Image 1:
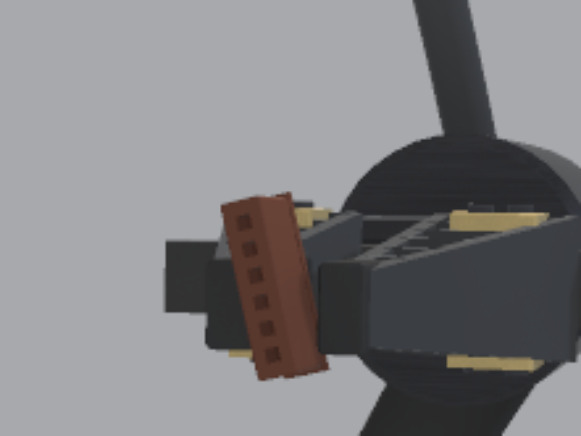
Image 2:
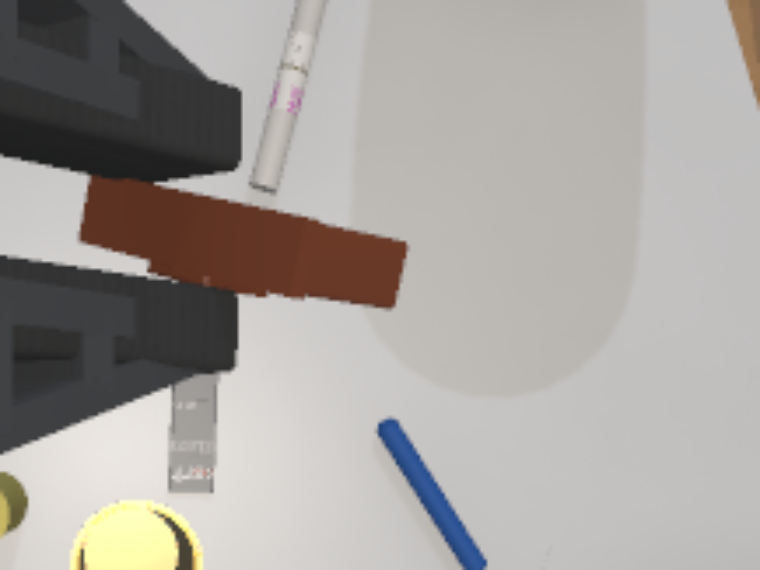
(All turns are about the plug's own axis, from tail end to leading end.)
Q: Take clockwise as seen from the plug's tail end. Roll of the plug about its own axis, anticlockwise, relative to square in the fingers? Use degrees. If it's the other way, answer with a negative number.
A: -14

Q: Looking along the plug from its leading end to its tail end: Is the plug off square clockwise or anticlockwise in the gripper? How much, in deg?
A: 14° anticlockwise

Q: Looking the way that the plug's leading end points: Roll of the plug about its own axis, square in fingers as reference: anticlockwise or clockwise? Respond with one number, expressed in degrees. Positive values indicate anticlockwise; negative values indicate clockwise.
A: -14

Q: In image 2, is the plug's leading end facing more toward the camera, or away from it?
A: Away
